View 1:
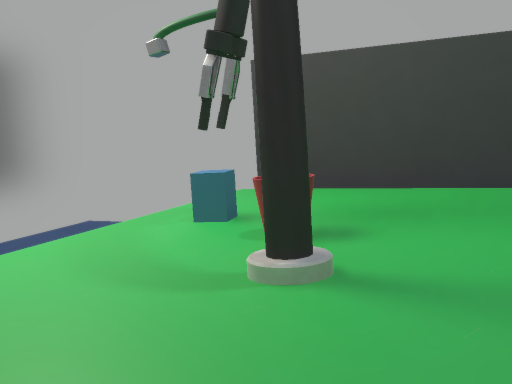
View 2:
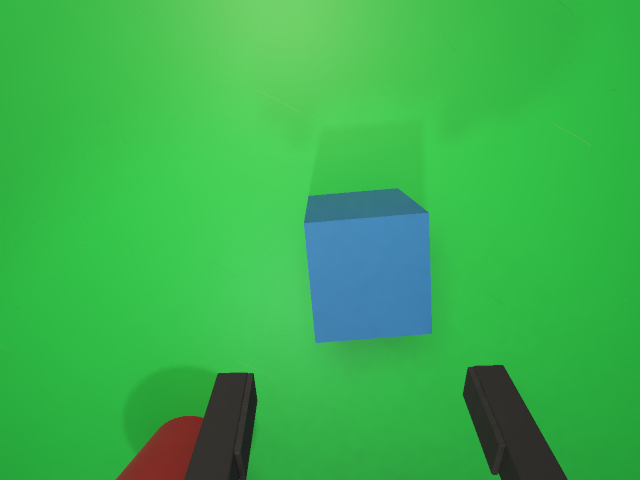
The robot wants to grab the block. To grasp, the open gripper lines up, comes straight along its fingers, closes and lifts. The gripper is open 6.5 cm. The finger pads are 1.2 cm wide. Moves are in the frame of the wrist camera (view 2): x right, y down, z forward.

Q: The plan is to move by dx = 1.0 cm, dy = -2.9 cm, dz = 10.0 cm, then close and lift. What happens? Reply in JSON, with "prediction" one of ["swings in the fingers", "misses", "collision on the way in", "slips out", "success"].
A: {"prediction": "success"}
